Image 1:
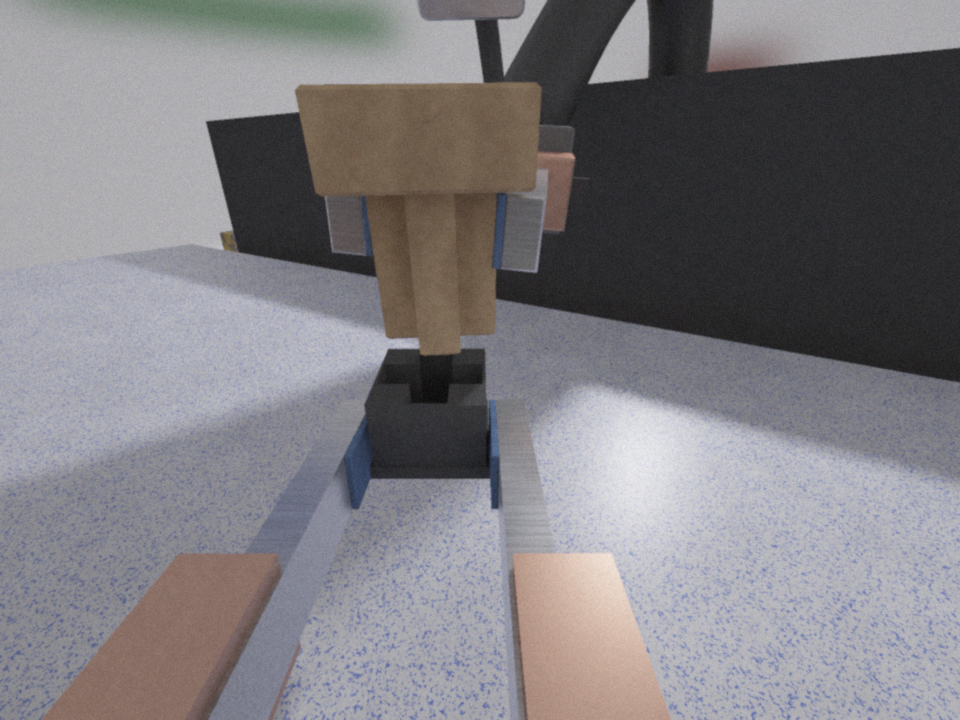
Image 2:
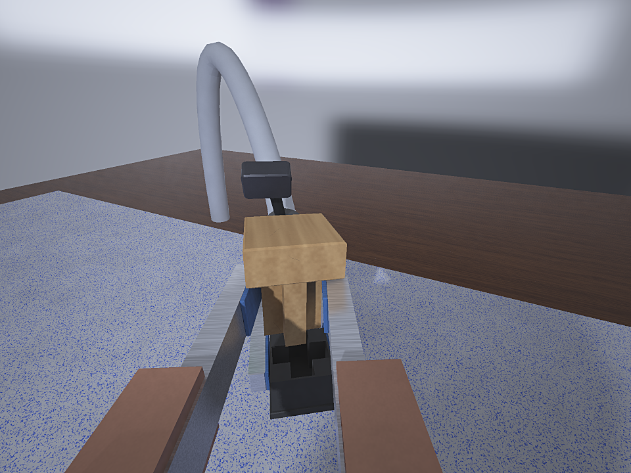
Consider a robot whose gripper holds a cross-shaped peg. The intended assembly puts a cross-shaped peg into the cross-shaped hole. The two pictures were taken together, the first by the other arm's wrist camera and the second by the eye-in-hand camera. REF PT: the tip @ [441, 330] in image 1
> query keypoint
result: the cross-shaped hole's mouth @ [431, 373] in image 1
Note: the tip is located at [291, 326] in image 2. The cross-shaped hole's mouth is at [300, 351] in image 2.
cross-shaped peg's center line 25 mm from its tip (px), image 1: [436, 259]
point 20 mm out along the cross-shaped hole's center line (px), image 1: [428, 325]
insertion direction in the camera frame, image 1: [0.00, 0.87, 0.49]
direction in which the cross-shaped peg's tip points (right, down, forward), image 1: [0.01, 0.86, 0.52]
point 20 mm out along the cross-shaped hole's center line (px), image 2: [299, 329]
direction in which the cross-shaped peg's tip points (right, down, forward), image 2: [-0.02, 0.93, 0.38]
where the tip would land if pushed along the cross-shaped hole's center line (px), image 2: [292, 348]
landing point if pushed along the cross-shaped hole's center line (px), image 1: [443, 378]

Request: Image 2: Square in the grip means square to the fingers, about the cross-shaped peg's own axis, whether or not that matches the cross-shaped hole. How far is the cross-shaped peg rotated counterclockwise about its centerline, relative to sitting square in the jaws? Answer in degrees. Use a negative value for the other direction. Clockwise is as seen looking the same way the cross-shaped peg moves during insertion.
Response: 13

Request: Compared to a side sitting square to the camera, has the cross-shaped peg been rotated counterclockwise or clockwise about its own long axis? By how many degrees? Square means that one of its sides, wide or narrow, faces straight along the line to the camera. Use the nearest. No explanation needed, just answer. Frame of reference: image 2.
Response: 7 degrees counterclockwise

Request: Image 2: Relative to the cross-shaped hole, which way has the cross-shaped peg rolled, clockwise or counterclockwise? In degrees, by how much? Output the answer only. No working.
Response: 4 degrees counterclockwise

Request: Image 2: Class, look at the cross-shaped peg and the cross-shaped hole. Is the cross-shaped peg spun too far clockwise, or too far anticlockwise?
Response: anticlockwise

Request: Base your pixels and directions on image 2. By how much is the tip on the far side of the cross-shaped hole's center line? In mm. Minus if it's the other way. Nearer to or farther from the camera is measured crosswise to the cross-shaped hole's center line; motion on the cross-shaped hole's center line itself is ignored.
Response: 3.3

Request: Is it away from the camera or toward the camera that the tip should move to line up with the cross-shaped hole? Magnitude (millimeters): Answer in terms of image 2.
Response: 3.3 mm toward

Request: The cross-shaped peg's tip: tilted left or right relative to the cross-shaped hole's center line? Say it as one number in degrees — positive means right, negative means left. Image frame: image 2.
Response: 0

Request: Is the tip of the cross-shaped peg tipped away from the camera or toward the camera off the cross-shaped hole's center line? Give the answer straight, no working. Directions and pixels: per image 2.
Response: toward

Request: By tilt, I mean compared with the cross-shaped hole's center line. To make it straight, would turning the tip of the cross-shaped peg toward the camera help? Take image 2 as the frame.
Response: No

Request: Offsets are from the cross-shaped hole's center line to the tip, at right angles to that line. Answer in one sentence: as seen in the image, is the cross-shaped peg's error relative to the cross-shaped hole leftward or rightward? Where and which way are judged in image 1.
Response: Its error is rightward.

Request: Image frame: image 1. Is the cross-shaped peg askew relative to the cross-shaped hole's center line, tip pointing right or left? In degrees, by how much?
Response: 1 degree right

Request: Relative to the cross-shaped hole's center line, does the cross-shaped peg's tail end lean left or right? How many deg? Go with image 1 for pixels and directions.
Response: 1 degree left
